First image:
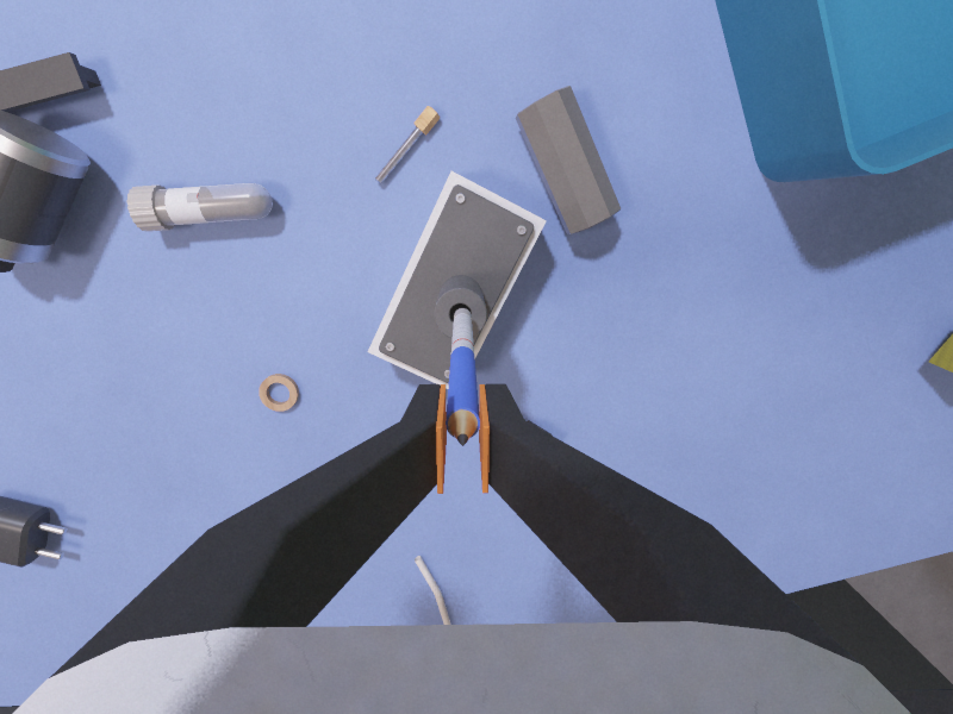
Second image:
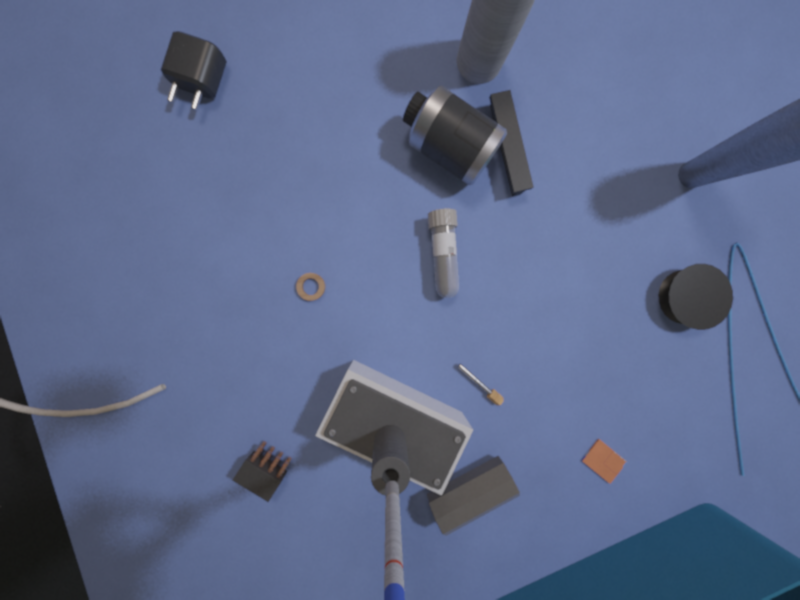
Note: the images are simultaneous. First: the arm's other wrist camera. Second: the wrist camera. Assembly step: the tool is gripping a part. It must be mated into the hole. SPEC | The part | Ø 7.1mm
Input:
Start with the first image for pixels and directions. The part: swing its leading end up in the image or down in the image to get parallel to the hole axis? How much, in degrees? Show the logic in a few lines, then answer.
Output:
Leading end at (462, 316)
50 mm back along its center line: (462, 346)
If it were straight, that would be at (462, 346)
The difference has a component of 0.0 px up in the image
At about 3.03 px/mm, that's 0.0 / 3.03 = 0.0 mm
Its rear end leans asin(0.0 / 50) = 0° that way
So: 0°
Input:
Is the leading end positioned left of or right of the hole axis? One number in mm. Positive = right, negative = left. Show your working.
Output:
Leading end at (462, 316), hole at (460, 314)
Gap along the axis ≈ 7.5 mm
Pushed straight in, it lands at (462, 312)
Its miss has a component of 2.2 px right
Scale that way ≈ 2.36 px/mm
Offset = 2.2 / 2.36 = 0.9 mm
So: 0.9
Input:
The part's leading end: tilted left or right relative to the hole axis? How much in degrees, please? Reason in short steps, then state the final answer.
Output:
Leading end at (462, 316)
50 mm back along its center line: (462, 346)
If it were straight, that would be at (462, 346)
The difference has a component of 0.0 px right
At about 3.13 px/mm, that's 0.0 / 3.13 = 0.0 mm
Its rear end leans asin(0.0 / 50) = 0° that way
So: 0°
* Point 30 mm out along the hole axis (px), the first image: (460, 330)
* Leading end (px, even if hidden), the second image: (392, 486)
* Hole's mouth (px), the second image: (390, 477)
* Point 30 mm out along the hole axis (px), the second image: (390, 512)
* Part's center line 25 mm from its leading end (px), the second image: (392, 517)
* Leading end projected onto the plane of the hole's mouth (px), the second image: (391, 478)
